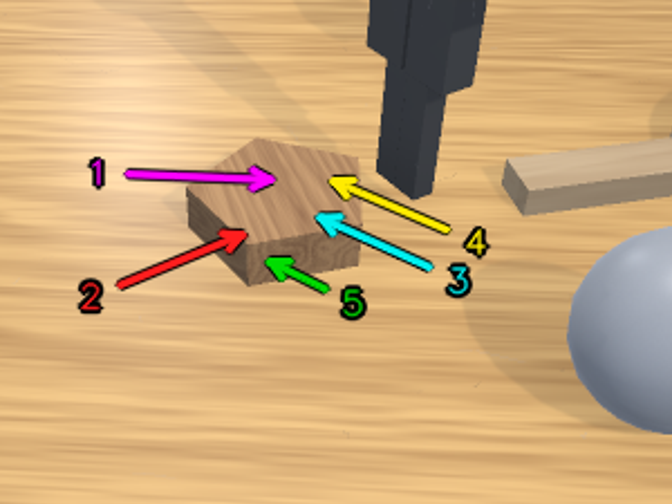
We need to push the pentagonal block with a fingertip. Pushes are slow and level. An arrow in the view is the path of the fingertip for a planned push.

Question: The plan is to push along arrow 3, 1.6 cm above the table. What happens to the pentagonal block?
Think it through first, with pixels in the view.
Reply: The push goes from [429, 267] to [320, 217].
In the view, it goes mostly left.
The center of mass is at [281, 209]. Projected to the push's height, it's at [281, 199].
The push's line passes through the center of mass.
Pushing left, through the center of mass, slides it with almost no turn.
Answer: It slides along with almost no turn.
